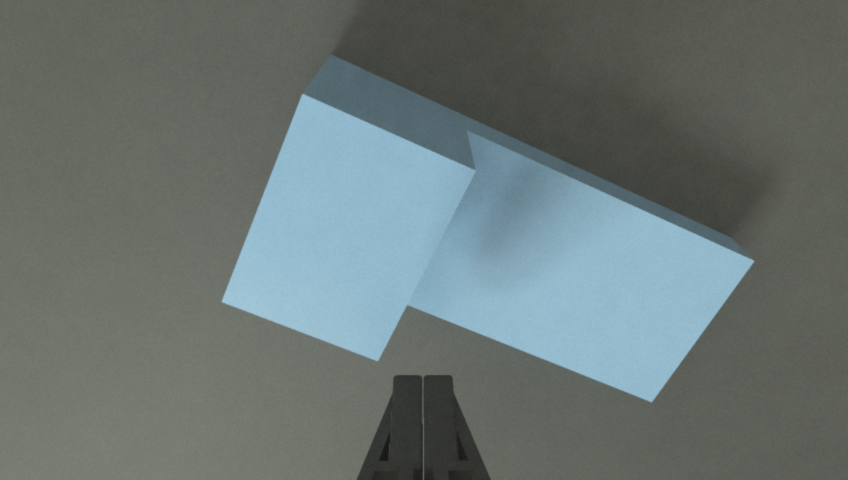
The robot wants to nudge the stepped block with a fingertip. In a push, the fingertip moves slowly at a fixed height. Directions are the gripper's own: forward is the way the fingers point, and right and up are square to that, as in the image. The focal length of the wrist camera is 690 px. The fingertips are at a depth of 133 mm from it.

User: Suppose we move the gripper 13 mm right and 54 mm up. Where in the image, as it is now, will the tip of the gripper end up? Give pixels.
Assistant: [500, 119]

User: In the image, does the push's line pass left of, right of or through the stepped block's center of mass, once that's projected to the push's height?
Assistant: Through it

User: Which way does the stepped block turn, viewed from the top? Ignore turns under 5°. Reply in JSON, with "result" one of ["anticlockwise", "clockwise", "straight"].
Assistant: {"result": "straight"}
